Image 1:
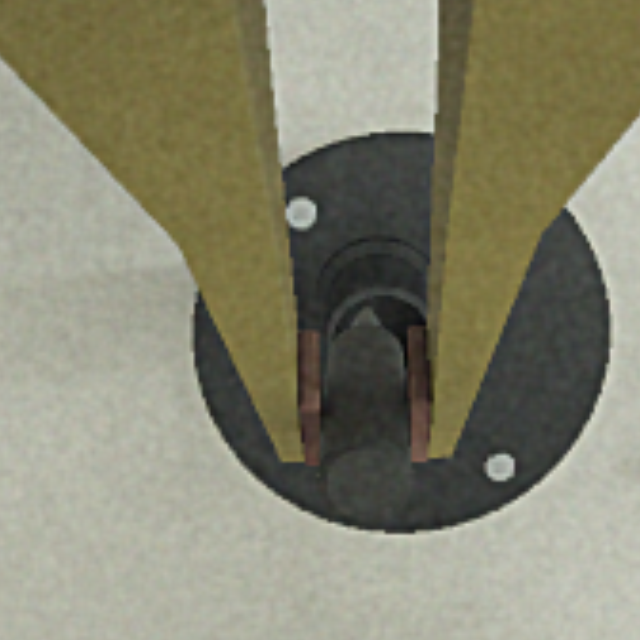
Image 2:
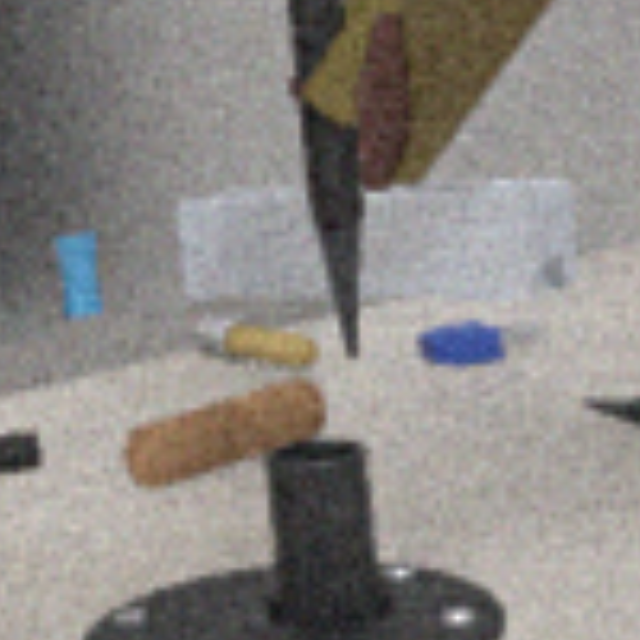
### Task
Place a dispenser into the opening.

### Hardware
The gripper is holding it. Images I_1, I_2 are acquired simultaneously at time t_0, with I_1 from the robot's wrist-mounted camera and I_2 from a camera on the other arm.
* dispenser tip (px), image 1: [366, 312]
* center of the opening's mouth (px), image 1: [382, 343]
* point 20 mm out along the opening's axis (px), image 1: [386, 382]
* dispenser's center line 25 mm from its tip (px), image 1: [366, 363]
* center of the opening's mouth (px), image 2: [314, 450]
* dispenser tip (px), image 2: [352, 358]
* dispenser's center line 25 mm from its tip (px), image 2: [337, 212]
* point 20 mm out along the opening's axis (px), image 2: [302, 334]
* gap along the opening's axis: 14.4 mm
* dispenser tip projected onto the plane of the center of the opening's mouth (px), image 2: [361, 441]
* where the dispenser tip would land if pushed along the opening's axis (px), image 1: [365, 288]

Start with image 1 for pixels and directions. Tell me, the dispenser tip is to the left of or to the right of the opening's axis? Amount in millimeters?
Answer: 2.5 mm left

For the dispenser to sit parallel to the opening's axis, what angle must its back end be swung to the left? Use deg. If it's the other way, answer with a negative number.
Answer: -1

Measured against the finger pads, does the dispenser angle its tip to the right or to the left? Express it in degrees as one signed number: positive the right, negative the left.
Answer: +1

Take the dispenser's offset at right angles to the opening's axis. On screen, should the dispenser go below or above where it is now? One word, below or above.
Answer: below

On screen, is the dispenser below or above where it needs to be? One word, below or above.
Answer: above

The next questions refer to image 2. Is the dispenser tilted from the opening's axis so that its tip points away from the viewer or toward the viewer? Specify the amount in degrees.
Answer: 1° toward

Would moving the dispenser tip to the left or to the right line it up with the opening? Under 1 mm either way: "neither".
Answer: left

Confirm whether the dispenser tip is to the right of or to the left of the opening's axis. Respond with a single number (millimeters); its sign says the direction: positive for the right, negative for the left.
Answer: +8.0
